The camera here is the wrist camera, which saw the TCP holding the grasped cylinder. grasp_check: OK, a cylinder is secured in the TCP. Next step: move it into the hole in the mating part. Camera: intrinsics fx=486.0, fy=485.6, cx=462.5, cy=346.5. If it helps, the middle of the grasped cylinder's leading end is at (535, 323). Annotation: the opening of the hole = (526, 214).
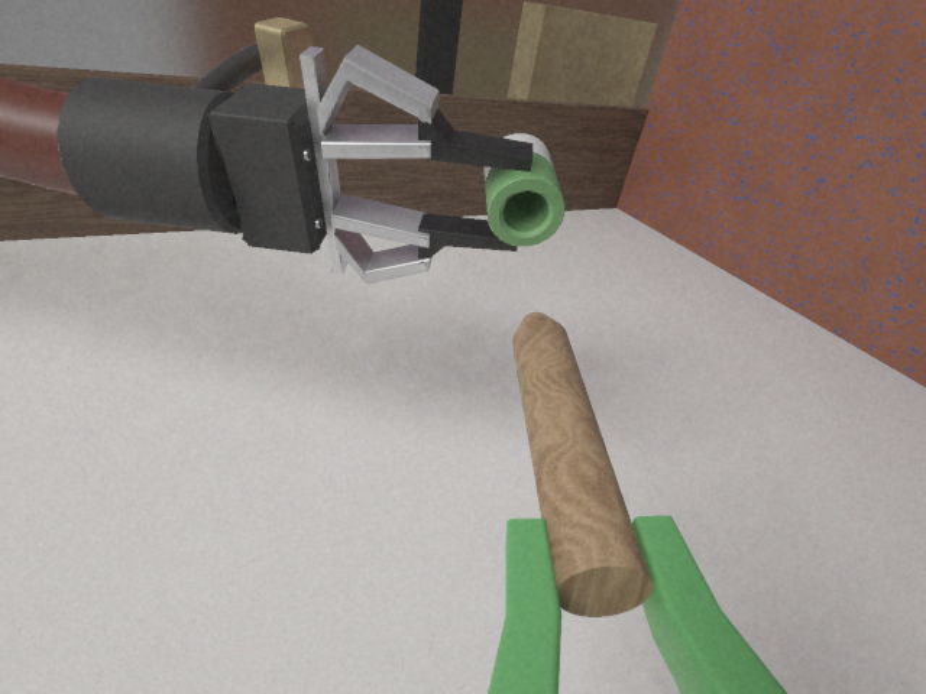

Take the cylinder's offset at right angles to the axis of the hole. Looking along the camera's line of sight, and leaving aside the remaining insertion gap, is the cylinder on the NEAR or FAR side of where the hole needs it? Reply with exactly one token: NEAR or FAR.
FAR
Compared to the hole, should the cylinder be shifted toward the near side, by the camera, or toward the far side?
Toward the near side, 10.7 mm.
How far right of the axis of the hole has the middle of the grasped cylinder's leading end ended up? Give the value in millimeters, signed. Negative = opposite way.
-4.0
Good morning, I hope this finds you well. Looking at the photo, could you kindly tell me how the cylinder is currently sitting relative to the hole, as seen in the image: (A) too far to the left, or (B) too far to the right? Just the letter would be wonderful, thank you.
A
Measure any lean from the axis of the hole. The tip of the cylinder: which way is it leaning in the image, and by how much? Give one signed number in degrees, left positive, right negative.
2.8°
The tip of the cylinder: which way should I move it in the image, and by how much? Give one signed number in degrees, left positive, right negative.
-2.8°
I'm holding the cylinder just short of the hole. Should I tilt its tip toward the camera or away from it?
Toward the camera.
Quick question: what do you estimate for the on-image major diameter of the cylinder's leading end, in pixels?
28
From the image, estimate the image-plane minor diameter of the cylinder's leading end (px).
23
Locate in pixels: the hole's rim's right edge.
(549, 209)
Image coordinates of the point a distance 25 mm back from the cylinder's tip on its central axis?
(545, 362)
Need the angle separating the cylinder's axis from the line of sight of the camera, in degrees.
33.6
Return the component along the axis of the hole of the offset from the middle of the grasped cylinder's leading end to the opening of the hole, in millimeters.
62.0
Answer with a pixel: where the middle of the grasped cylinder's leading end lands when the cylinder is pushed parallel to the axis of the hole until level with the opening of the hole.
(521, 235)
